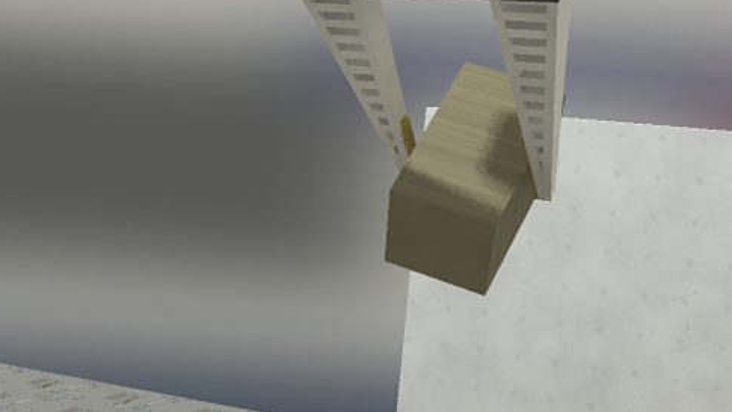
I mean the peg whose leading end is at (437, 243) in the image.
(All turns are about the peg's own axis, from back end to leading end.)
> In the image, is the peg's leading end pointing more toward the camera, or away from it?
toward

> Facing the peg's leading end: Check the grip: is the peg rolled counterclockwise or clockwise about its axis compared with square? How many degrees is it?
clockwise, 17 degrees
